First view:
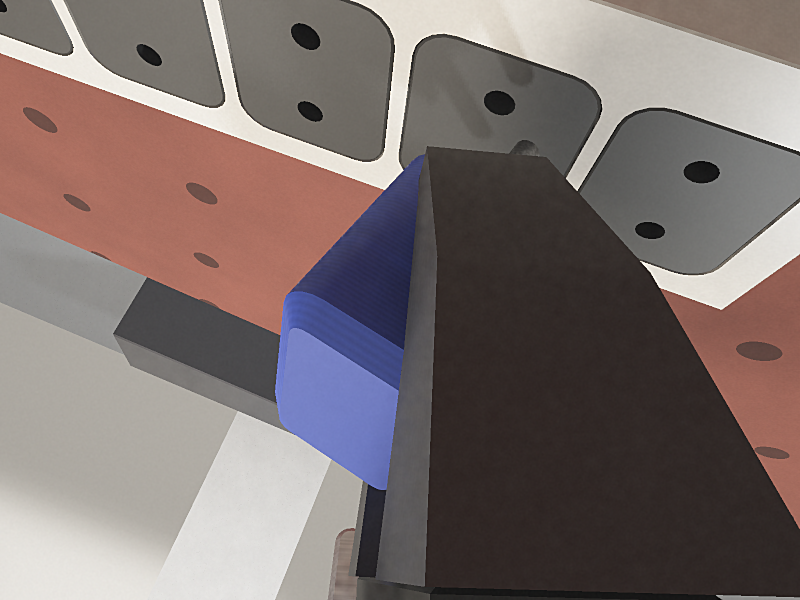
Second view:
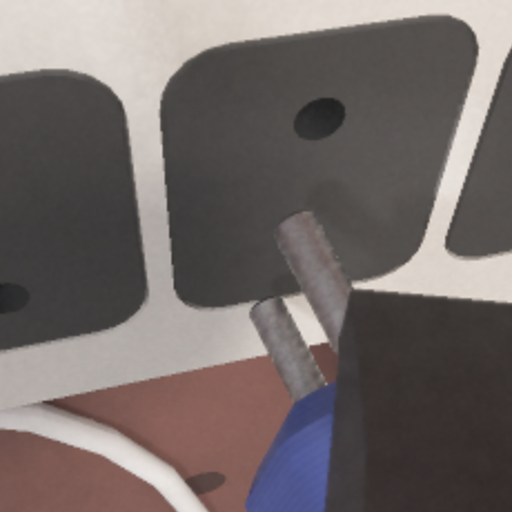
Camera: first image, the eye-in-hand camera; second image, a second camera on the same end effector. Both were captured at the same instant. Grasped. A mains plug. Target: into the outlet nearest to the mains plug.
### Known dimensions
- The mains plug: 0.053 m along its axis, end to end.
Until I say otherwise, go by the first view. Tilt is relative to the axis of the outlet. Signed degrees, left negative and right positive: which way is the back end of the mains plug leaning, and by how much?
-12°
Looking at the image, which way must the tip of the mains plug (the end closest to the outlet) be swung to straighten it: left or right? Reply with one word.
left
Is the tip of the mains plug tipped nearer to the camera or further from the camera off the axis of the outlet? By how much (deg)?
Further, 13°
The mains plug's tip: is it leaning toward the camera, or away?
away
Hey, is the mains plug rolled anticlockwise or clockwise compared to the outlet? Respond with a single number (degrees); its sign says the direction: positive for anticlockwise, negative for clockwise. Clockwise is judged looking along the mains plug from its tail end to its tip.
-1
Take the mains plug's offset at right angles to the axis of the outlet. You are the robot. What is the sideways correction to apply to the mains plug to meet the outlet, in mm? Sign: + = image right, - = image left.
-6.7 mm
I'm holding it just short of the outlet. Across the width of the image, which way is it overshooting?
To the right.
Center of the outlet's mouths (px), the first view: x=487, y=139
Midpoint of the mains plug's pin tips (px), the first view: x=508, y=191
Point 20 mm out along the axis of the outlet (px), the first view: x=454, y=226
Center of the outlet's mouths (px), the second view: x=311, y=186
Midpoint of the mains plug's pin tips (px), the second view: x=276, y=266
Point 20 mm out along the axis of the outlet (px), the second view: x=367, y=336
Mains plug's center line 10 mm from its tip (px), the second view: x=319, y=348
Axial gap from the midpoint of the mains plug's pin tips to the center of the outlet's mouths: 9.4 mm
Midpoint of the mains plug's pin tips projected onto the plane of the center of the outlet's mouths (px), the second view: x=253, y=197
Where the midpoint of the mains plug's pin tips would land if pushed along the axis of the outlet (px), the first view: x=522, y=150
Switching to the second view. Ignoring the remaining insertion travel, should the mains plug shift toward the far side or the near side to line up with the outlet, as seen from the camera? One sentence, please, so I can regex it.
It should shift toward the far side.
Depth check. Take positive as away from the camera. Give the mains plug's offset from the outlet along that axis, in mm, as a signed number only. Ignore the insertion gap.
-1.9
